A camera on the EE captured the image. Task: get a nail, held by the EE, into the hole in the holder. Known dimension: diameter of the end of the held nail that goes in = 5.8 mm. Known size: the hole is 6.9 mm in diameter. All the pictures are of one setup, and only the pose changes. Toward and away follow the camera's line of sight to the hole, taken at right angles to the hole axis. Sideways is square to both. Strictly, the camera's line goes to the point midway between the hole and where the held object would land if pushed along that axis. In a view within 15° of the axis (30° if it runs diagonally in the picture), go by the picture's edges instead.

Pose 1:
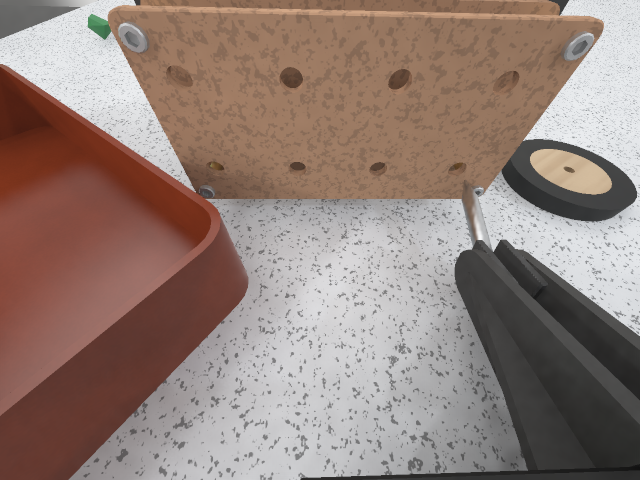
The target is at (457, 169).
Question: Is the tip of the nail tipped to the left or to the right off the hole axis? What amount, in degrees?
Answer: 11 degrees right

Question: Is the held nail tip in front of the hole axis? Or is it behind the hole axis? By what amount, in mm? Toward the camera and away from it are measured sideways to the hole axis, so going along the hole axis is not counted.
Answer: 7.7 mm behind

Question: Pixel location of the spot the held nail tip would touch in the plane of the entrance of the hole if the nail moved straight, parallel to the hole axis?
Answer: (464, 179)

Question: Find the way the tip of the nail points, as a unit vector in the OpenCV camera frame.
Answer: [0.01, -0.92, 0.39]

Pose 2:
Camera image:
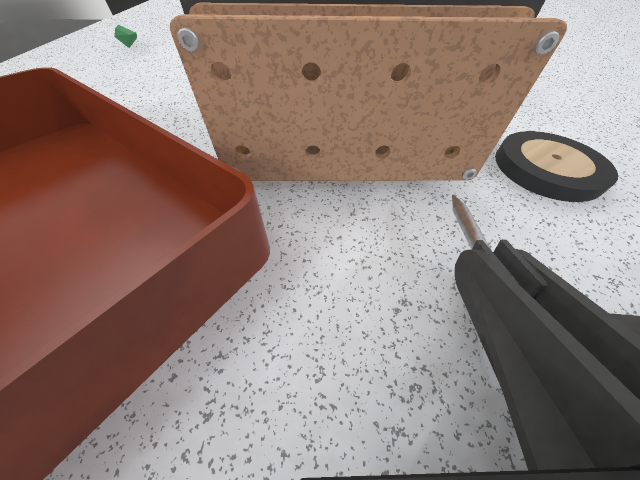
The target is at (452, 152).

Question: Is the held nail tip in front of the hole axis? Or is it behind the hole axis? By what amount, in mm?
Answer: 8.9 mm behind

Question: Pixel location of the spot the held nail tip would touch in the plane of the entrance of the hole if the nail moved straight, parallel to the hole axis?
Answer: (441, 173)

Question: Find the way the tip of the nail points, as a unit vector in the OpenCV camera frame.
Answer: [0.01, -0.75, 0.66]

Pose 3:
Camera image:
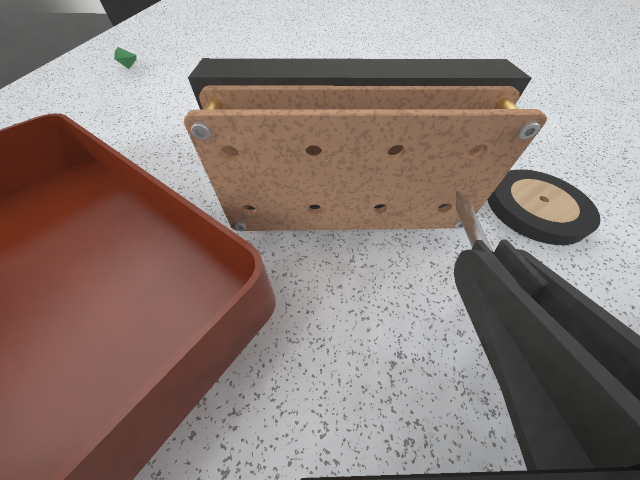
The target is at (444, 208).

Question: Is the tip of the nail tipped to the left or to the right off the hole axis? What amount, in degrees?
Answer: 3 degrees right

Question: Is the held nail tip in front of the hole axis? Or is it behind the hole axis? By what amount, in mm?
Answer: 9.8 mm in front

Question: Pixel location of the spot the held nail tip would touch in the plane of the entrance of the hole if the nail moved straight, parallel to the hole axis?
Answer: (455, 189)

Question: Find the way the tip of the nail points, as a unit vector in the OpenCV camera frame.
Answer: [0.02, -0.80, 0.60]

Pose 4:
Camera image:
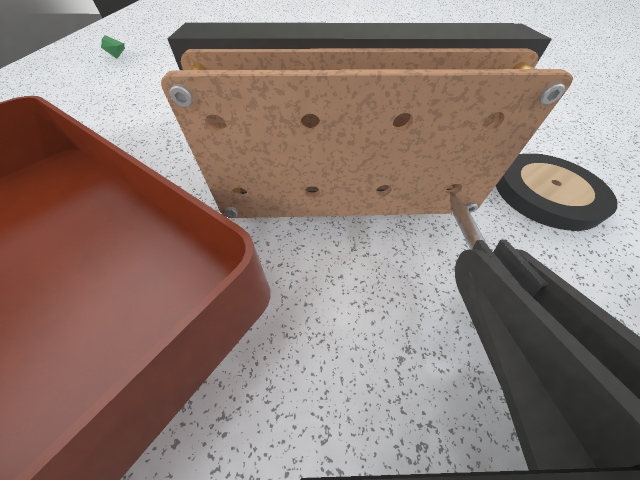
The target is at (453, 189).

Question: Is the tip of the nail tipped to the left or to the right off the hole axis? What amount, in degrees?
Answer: 0 degrees

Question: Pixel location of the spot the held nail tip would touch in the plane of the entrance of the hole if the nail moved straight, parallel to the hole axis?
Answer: (449, 190)

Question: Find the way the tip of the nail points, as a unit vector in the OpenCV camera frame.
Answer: [-0.04, -0.79, 0.62]
